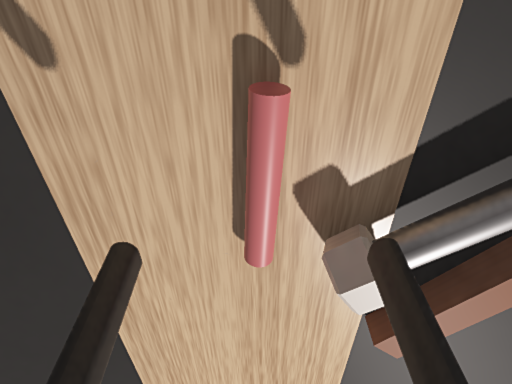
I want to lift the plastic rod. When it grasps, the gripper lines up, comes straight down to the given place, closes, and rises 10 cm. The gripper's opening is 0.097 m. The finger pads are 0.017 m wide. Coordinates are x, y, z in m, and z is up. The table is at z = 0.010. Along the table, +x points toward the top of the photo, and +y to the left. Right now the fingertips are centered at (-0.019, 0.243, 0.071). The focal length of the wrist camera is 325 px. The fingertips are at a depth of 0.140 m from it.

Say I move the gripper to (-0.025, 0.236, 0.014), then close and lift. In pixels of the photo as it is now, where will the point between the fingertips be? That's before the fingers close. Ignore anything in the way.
(265, 186)

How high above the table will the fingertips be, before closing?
0.004 m

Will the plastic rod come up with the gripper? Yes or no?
Yes

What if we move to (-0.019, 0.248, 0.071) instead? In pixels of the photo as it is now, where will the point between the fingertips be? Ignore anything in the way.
(241, 251)

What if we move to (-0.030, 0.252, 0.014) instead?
(237, 193)
